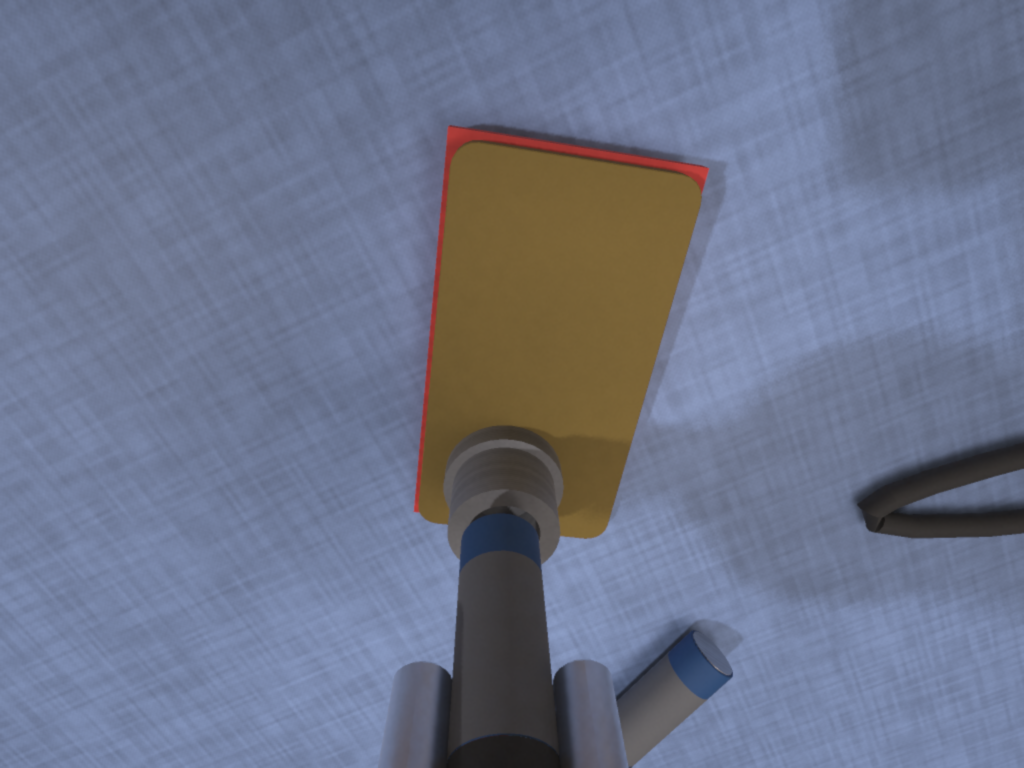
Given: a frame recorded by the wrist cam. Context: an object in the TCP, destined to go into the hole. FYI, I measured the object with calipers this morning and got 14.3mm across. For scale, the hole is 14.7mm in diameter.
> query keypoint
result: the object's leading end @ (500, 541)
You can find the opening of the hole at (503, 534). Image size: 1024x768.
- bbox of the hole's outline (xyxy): [467, 505, 540, 562]
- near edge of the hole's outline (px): (503, 505)
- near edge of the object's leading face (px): (499, 511)
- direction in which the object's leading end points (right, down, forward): [-0.03, -0.50, 0.87]
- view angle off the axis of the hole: 42°
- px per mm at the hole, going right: 5.0
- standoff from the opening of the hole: 7.6 mm
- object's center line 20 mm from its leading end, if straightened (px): (499, 633)
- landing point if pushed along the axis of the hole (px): (500, 513)
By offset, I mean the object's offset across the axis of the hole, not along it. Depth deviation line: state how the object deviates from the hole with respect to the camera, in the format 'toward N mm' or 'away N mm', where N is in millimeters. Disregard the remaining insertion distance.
toward 5.4 mm
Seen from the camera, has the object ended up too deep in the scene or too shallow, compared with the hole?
Too shallow
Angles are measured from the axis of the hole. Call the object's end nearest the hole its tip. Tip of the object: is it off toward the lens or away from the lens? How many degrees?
Toward the lens, 2°
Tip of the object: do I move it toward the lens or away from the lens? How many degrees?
Away from the lens, 2°
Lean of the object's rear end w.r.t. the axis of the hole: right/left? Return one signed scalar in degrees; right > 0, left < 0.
1
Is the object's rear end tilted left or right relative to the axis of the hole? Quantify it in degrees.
1° right
